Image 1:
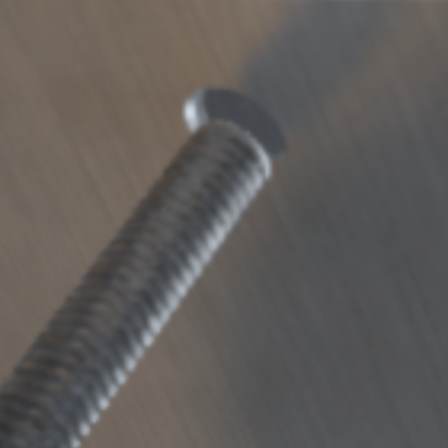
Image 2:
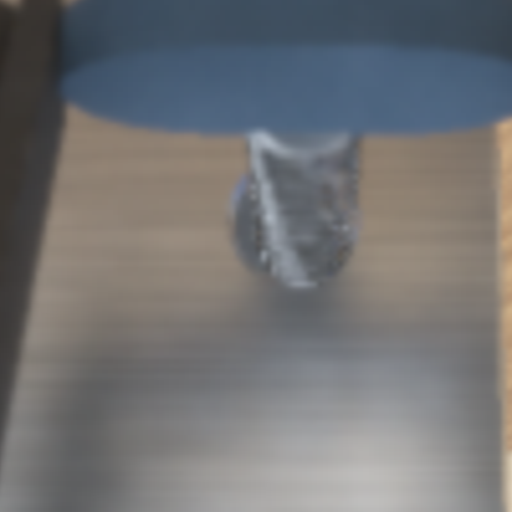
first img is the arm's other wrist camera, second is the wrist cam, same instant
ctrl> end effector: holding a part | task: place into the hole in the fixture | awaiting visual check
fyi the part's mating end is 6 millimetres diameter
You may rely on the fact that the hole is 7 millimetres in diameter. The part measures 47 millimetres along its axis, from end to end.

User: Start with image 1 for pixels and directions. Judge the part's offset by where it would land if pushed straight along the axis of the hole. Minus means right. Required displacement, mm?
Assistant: 0.6 mm
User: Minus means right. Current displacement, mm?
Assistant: -0.6 mm
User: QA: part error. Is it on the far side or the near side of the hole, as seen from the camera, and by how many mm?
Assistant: Near side, 1.6 mm
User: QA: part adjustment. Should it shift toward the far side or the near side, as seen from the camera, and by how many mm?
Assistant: Far side, 1.6 mm
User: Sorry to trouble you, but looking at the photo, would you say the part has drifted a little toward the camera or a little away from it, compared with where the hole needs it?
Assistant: toward
